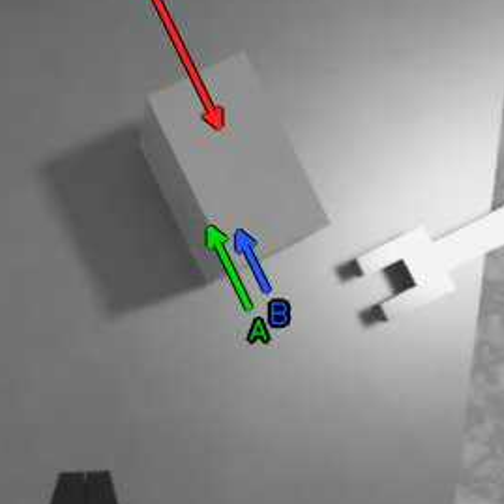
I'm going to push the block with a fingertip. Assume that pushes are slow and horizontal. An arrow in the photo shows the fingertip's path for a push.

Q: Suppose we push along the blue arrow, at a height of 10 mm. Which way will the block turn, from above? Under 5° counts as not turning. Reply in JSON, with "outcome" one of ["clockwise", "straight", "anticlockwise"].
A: {"outcome": "straight"}

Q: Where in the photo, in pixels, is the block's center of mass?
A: (224, 179)

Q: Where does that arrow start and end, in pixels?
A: From (266, 290) to (239, 233)
